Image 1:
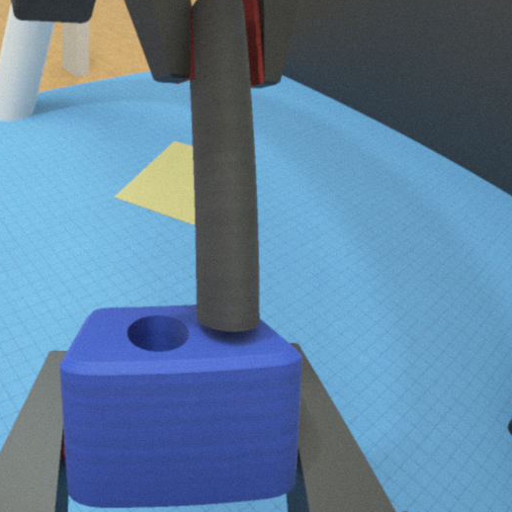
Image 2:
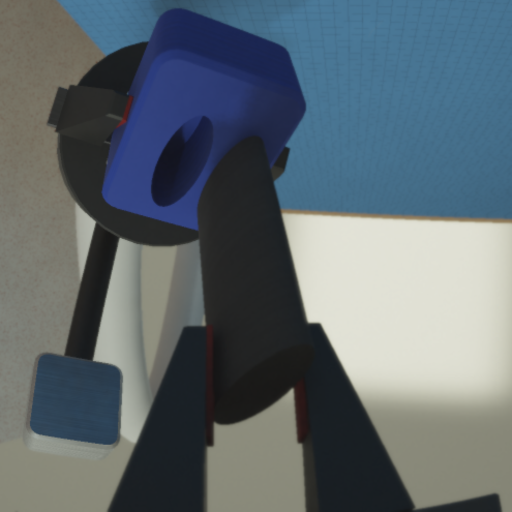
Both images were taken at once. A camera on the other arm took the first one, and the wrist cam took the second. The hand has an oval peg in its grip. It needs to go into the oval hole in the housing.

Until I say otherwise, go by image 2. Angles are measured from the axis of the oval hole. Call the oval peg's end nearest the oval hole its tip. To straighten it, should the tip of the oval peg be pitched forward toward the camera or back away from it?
The tip should be pitched forward toward the camera.
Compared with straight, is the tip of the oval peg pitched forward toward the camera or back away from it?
The tip is pitched back away from the camera.
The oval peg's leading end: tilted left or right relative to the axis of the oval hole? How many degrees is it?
left, 2°
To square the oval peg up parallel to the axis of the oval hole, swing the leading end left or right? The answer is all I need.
right
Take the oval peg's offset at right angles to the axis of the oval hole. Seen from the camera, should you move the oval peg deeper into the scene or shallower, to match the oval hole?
Shallower
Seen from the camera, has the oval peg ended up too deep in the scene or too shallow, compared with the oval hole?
Too deep
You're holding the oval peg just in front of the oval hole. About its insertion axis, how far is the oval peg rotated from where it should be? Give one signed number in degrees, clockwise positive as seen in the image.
+2°
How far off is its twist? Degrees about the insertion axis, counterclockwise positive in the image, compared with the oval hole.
-2
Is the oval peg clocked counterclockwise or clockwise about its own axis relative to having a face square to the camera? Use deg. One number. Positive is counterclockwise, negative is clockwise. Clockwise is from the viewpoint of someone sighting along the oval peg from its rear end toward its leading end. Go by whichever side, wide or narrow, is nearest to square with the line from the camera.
-33
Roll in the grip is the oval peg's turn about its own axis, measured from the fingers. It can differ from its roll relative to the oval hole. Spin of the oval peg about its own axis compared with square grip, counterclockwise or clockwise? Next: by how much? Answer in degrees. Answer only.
clockwise, 27°
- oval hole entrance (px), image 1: (157, 330)
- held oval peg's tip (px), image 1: (226, 317)
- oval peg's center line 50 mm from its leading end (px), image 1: (219, 90)
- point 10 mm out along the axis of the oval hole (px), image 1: (156, 284)
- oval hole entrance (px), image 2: (180, 164)
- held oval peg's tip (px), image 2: (229, 183)
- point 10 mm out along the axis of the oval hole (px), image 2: (180, 187)
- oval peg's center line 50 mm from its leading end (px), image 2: (250, 324)
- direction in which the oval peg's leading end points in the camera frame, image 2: [-0.06, -0.57, 0.82]
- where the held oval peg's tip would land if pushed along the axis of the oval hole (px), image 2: (229, 178)
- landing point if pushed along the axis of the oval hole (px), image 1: (226, 327)
